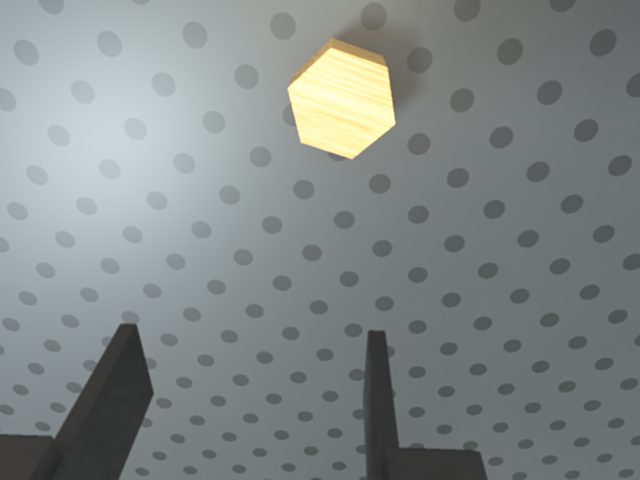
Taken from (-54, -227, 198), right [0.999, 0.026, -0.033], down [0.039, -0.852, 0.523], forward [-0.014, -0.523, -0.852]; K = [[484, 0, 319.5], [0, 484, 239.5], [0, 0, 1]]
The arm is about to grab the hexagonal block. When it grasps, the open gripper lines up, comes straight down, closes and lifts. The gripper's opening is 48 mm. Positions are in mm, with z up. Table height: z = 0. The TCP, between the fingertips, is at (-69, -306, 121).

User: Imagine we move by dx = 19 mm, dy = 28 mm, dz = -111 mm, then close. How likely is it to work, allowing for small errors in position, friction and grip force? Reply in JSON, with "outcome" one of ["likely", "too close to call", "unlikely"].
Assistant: {"outcome": "likely"}

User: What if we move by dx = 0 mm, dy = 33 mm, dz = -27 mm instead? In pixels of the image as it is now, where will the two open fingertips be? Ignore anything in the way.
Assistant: (164, 172) and (369, 176)

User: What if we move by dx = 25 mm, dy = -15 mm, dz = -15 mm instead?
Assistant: (270, 360) and (453, 366)

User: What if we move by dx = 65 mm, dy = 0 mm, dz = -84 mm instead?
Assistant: (399, 198) and (531, 201)
